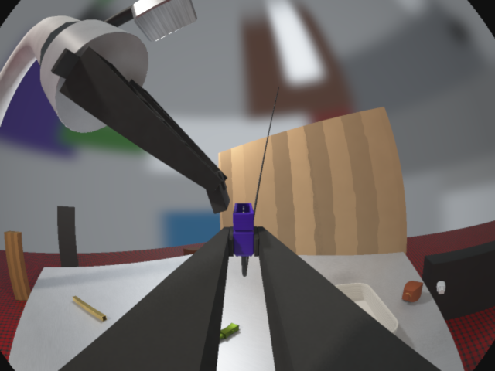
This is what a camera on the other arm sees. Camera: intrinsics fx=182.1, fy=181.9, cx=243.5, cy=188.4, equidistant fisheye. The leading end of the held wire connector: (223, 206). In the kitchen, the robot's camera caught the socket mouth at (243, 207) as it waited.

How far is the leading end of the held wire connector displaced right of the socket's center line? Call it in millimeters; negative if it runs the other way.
-11.0

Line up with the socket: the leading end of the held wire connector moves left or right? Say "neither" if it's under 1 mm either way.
right

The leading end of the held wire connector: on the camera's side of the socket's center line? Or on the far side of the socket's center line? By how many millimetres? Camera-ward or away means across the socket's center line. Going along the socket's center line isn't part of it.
Can't tell exactly from this view: probably between 6.0 mm to the camera's side and 5.0 mm to the far side. I'd look again from closer, or from another side.

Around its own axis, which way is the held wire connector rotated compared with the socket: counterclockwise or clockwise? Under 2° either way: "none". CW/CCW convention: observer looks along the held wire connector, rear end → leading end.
none

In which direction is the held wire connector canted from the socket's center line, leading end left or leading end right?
right

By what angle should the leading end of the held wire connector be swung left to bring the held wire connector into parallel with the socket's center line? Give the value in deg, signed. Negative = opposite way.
17
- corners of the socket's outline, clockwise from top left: (237, 203), (249, 203), (250, 212), (235, 212)
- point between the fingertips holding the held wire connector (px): (221, 184)
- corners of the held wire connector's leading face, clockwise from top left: (219, 203), (230, 200), (227, 210), (213, 214)
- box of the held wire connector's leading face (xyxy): [213, 200, 230, 214]
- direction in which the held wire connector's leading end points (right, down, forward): [0.30, 0.95, 0.12]
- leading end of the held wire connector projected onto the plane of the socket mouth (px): (223, 208)
